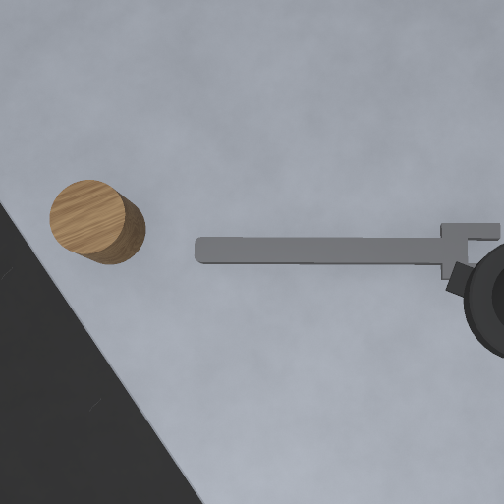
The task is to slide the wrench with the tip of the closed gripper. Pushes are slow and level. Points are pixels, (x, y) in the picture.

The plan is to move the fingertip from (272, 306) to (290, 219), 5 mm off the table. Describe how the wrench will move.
It slides, and turns clockwise by about 20° (seen from above).
